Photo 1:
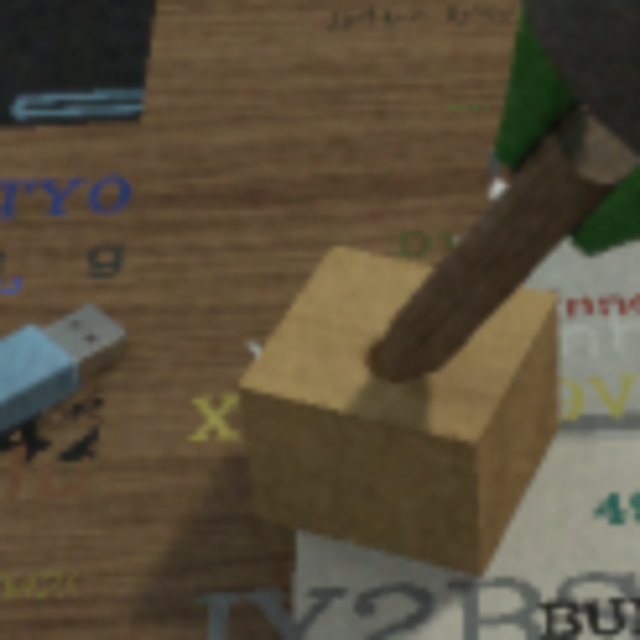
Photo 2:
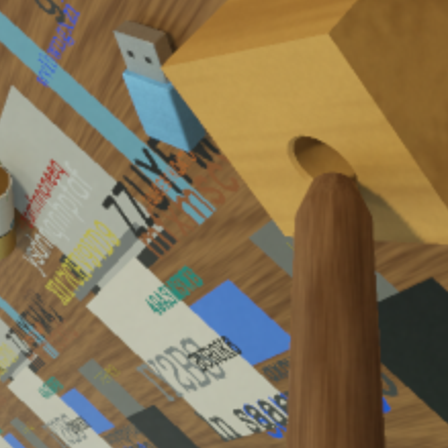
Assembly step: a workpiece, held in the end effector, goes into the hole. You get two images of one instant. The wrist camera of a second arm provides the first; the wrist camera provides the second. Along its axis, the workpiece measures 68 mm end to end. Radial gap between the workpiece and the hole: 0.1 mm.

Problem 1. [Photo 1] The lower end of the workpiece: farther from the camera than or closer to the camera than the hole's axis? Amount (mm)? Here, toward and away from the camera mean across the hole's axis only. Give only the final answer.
Closer, 3 mm
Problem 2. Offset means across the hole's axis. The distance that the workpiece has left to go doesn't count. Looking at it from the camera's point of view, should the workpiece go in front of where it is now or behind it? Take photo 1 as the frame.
behind
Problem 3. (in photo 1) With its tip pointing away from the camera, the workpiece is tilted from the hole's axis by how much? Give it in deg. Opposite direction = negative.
24
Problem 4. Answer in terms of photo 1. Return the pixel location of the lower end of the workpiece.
x=403, y=358
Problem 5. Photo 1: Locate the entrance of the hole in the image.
x=399, y=355
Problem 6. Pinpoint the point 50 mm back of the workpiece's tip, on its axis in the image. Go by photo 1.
x=537, y=210
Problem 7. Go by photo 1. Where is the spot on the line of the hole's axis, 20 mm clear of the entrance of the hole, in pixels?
x=391, y=257
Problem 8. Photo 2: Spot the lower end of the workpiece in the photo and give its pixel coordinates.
x=333, y=189
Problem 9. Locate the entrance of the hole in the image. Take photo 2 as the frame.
x=322, y=167
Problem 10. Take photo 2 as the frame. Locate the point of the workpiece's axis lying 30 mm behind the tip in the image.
x=334, y=359
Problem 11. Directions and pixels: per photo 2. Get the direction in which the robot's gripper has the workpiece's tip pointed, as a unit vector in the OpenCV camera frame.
[0.11, -0.53, 0.84]
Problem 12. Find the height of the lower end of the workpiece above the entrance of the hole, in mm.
2 mm
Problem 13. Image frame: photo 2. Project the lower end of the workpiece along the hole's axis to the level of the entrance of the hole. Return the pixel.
x=340, y=180
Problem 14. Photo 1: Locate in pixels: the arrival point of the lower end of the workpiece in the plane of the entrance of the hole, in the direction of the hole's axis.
x=404, y=368
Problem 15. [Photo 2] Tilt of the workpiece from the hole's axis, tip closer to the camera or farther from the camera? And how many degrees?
Farther, 24°
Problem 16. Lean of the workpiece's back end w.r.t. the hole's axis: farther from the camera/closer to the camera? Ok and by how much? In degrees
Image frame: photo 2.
Closer, 24°
